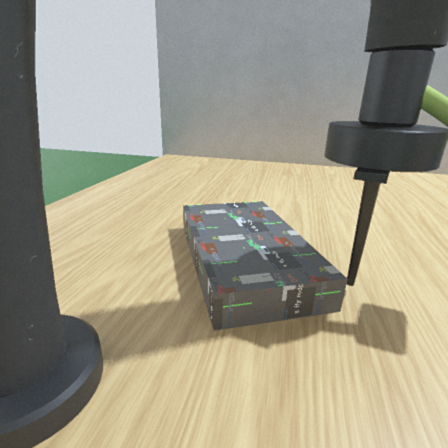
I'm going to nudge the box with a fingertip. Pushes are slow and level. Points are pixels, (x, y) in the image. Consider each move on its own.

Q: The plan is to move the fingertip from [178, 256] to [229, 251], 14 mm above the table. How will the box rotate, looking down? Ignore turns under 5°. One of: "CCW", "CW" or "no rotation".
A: no rotation

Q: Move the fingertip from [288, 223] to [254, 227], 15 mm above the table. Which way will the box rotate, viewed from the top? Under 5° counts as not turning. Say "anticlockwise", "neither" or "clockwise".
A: anticlockwise

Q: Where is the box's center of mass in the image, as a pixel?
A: [245, 247]

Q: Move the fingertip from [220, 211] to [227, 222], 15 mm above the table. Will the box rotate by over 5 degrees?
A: No

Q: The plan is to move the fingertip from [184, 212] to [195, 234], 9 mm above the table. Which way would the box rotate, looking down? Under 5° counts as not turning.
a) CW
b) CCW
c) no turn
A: b

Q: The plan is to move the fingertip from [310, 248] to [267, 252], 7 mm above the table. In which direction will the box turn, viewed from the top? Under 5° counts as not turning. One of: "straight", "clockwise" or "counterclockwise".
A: straight
